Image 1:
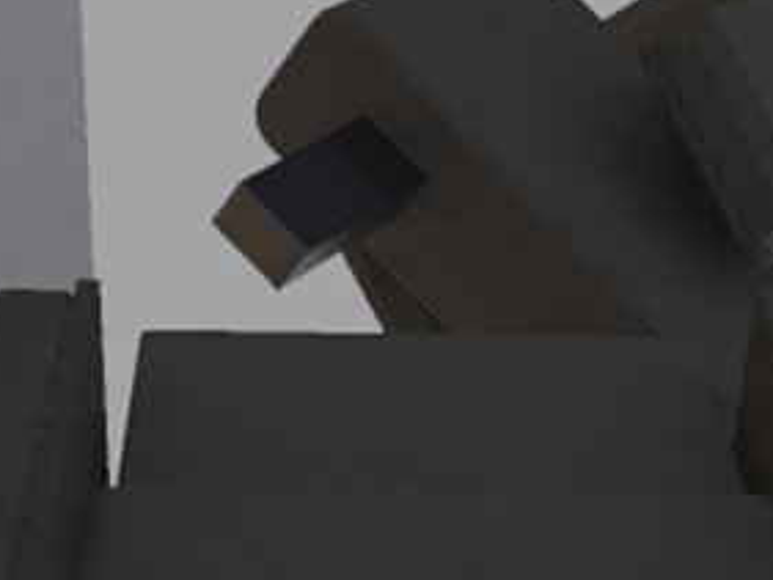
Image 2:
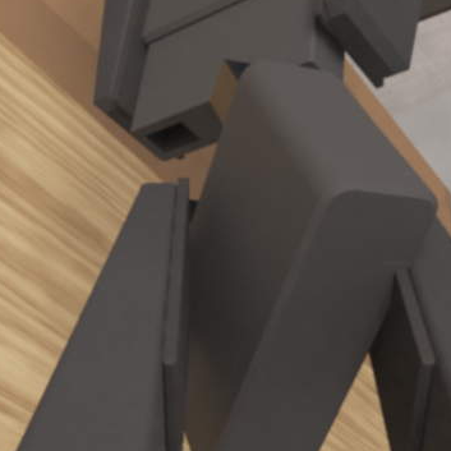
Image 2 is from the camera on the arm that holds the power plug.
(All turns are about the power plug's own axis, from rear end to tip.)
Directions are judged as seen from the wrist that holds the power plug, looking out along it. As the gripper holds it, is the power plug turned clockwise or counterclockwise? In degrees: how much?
clockwise, 17.5°

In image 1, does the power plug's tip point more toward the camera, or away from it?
toward

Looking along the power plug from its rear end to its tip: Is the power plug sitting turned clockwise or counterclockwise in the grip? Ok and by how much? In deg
clockwise, 17.5°
